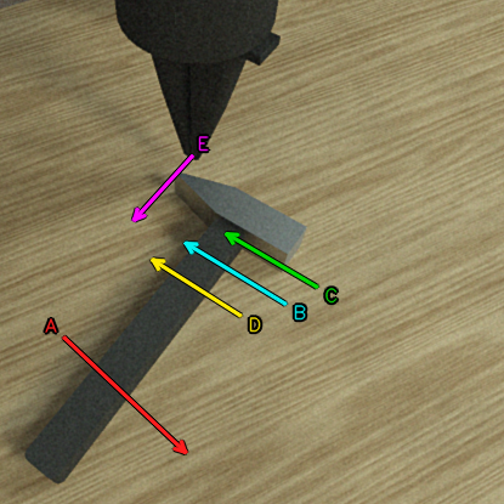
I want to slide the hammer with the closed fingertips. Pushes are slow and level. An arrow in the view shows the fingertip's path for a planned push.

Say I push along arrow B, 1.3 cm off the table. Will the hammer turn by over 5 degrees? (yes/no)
yes
